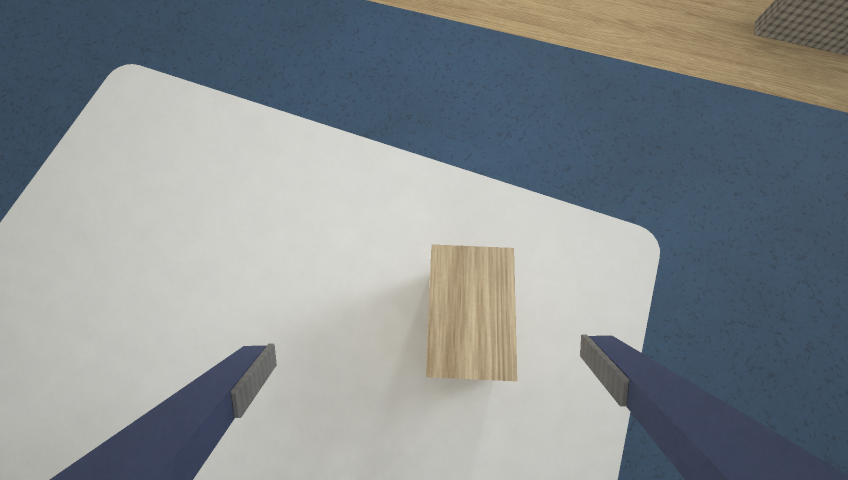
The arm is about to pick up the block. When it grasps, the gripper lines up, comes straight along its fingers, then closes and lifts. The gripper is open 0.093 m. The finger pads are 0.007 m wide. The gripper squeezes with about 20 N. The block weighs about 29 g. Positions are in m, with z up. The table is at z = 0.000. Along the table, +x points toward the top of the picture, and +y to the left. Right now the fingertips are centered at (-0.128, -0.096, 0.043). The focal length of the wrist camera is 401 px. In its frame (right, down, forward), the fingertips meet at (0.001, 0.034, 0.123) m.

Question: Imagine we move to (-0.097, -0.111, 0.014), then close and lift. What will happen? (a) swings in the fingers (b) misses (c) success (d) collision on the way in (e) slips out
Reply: c
